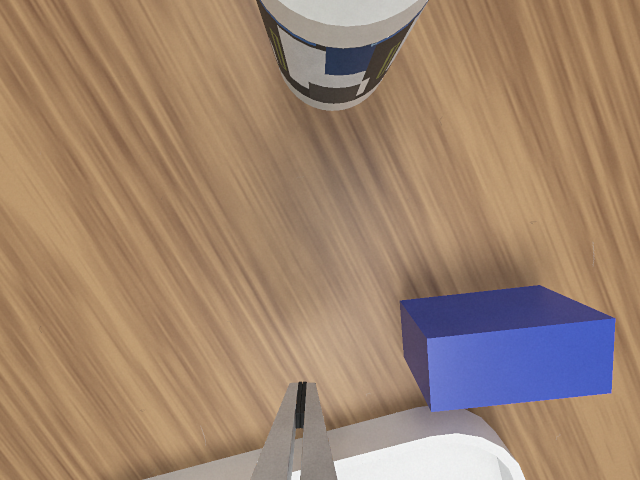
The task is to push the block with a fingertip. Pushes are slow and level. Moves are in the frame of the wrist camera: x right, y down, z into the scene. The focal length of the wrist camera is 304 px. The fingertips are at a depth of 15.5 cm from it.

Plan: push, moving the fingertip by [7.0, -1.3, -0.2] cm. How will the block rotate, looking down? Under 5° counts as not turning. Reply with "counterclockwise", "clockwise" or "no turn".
no turn
